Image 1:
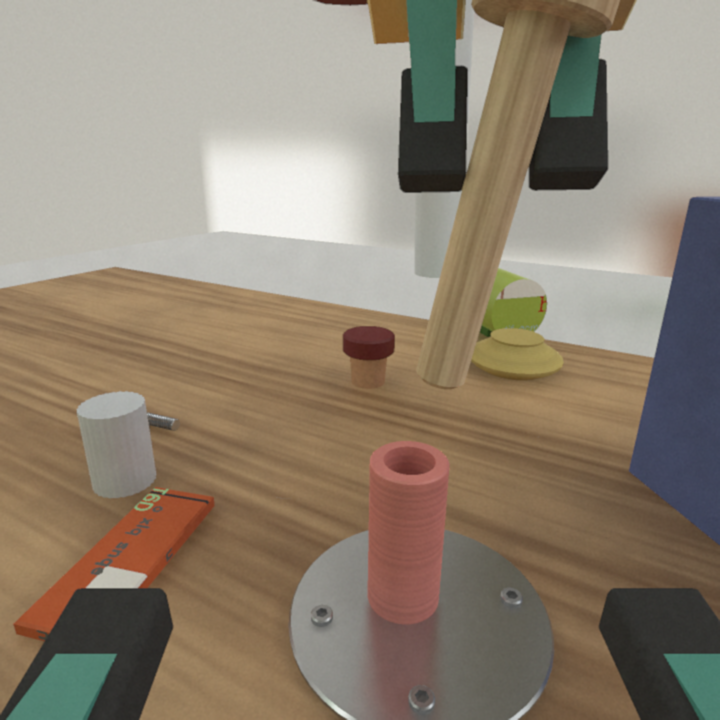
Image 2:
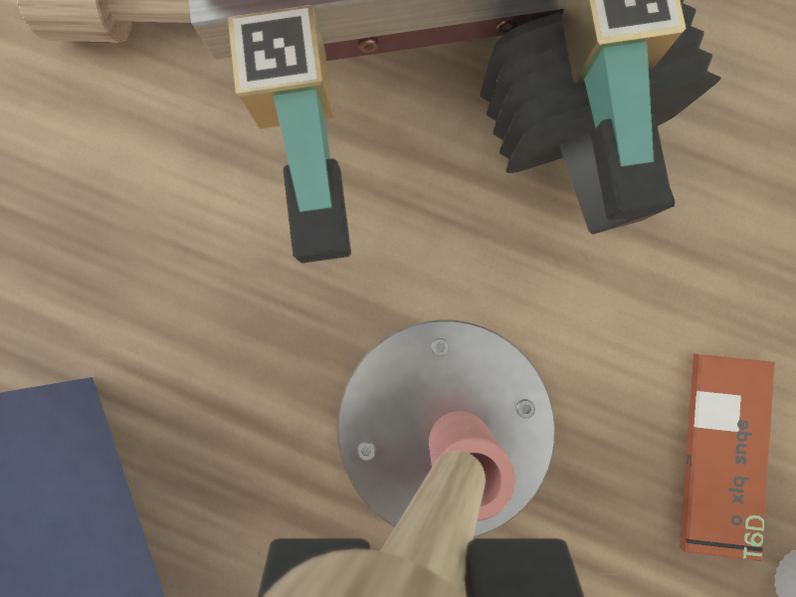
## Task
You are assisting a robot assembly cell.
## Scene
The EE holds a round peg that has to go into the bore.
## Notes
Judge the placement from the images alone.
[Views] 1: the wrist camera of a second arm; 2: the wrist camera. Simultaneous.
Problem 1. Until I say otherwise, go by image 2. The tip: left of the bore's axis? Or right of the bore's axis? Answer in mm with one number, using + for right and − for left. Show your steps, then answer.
Tip at (458, 476), bore at (474, 479)
Gap along the axis ≈ 22.3 mm
Pushed straight in, it lands at (450, 448)
Its miss has a component of 23.7 px left
Scale that way ≈ 4.69 px/mm
Offset = 23.7 / 4.69 = 5.1 mm
=> -5.1
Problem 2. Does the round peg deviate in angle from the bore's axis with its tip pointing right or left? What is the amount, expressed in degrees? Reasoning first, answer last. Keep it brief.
Tip at (458, 476)
30 mm back along its center line: (433, 539)
If it were straight, that would be at (477, 541)
The difference has a component of 44.5 px left
At about 8.1 px/mm, that's 44.5 / 8.1 = 5.5 mm
Its tail end leans asin(5.5 / 30) = 11° that way, so its tip points right
=> right, 11 degrees
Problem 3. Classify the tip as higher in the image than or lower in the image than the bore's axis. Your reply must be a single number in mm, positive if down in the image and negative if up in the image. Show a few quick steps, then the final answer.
Tip at (458, 476), bore at (474, 479)
Gap along the axis ≈ 22.3 mm
Pushed straight in, it lands at (450, 448)
Its miss has a component of 31.3 px up in the image
Scale that way ≈ 4.75 px/mm
Offset = 31.3 / 4.75 = 6.6 mm
=> -6.6
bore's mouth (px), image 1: (409, 460)
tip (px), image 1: (438, 380)
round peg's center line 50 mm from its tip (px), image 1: (517, 94)
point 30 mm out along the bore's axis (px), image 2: (494, 531)
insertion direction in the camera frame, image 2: [0.04, 0.06, 1.00]
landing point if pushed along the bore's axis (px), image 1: (432, 479)
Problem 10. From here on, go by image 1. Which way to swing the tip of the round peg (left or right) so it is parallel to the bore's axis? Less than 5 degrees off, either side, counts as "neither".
right
